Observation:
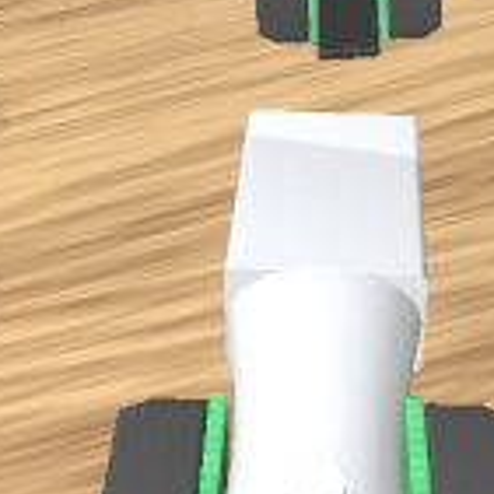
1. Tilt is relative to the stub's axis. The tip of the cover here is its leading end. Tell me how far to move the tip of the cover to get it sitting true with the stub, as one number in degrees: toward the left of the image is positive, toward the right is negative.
2°
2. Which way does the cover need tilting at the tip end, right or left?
Left
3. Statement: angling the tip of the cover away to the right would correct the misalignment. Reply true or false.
false
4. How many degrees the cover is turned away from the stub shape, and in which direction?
5° clockwise
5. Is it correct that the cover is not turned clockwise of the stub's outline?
No
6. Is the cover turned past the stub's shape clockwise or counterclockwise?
clockwise
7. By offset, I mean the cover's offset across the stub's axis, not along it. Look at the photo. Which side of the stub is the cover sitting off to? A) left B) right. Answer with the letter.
A
